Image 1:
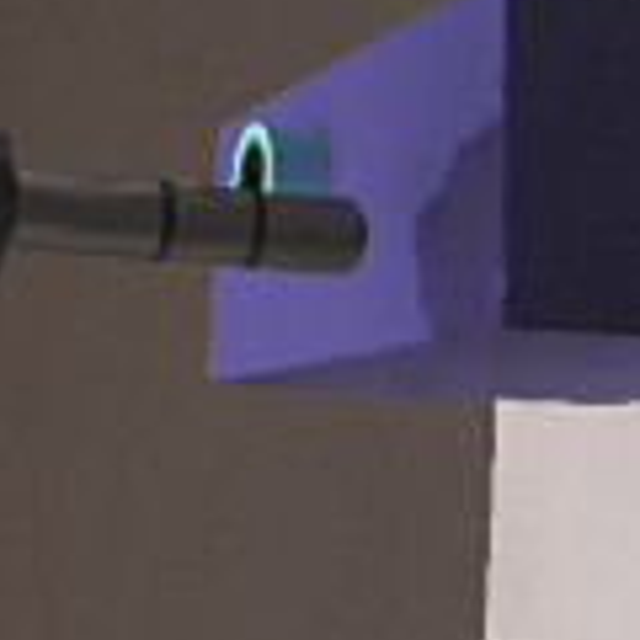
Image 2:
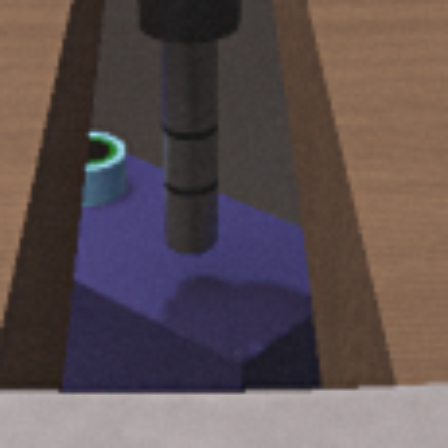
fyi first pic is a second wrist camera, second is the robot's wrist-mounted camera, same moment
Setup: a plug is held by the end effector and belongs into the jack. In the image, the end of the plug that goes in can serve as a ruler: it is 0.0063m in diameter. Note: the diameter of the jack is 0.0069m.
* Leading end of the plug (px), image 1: (356, 237)
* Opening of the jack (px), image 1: (251, 179)
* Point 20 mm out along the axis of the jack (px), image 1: (46, 160)
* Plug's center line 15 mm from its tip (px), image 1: (181, 222)
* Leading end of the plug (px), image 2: (191, 246)
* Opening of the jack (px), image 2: (86, 150)
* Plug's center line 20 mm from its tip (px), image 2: (189, 101)
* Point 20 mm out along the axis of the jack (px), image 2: (81, 17)
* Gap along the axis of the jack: 0.0002 m
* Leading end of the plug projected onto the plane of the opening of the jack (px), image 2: (191, 247)
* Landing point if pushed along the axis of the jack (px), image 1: (358, 237)

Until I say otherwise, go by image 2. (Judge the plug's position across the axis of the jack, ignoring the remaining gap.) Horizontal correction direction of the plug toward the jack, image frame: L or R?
L

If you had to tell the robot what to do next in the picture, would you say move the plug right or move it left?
I'd say move it left.

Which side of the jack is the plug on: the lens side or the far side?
the lens side

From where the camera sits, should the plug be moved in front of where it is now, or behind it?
behind

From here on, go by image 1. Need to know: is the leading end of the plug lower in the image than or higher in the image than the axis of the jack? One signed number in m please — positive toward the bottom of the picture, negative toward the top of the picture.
0.0042

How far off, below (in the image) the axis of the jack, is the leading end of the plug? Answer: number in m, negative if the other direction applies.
0.0042
